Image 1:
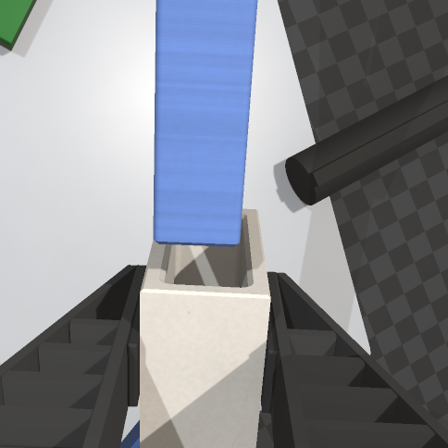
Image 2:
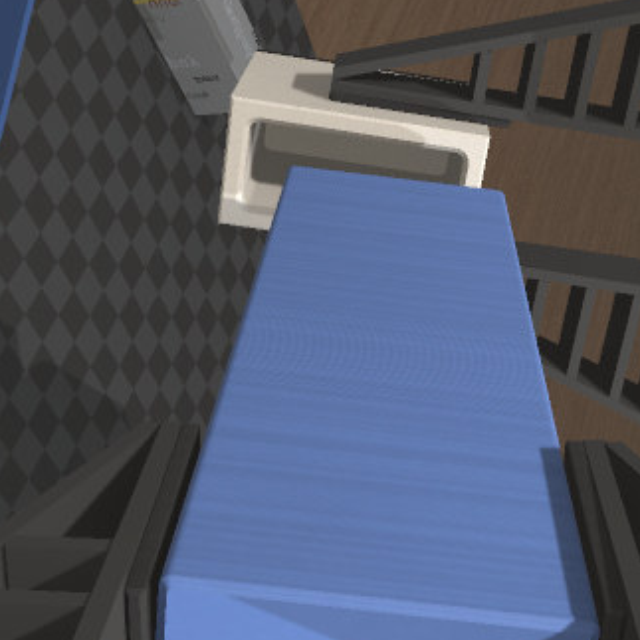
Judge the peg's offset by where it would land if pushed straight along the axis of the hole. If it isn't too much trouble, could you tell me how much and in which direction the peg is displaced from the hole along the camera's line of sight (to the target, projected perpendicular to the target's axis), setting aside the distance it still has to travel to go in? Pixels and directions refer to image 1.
6.2 mm toward the camera

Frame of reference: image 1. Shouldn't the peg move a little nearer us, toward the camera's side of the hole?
No

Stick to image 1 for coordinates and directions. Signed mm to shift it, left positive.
-2.1 mm

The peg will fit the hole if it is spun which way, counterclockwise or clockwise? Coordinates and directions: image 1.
clockwise

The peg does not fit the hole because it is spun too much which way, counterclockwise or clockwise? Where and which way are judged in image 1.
counterclockwise

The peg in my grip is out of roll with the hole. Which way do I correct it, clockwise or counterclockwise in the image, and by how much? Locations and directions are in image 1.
Clockwise, by 2°.

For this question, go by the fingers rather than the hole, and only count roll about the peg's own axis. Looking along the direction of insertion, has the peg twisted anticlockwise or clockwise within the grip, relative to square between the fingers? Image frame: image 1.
clockwise
